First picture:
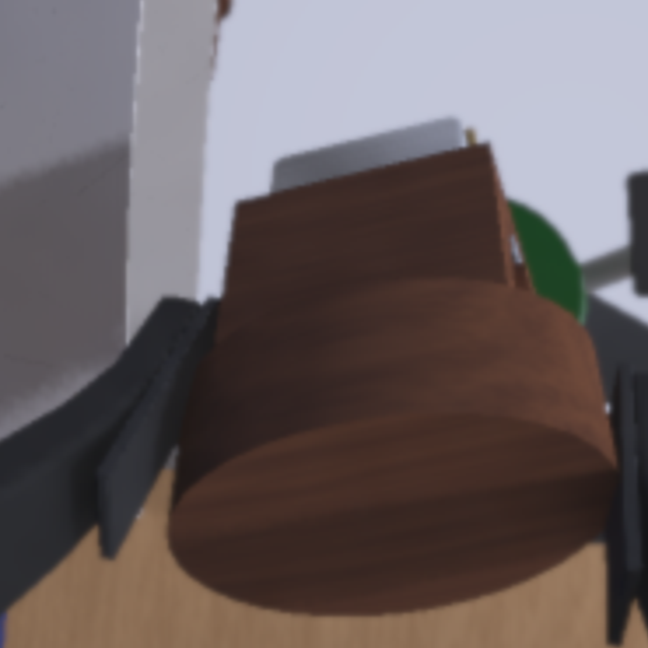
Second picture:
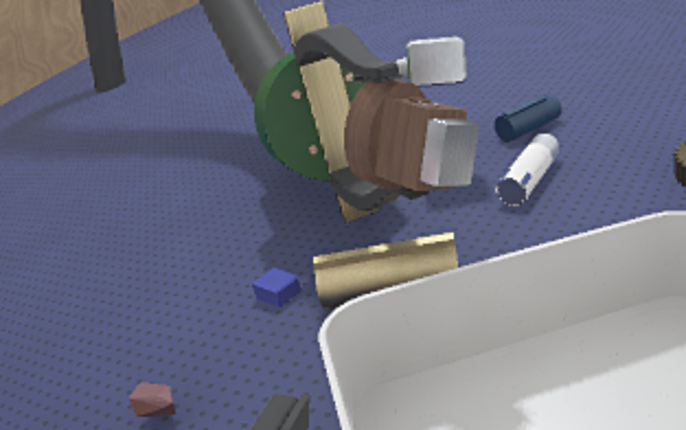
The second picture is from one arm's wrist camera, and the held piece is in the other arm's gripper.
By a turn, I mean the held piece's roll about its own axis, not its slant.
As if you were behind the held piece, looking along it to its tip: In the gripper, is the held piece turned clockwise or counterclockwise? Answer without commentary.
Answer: Counterclockwise
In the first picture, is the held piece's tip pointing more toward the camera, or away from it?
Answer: Away
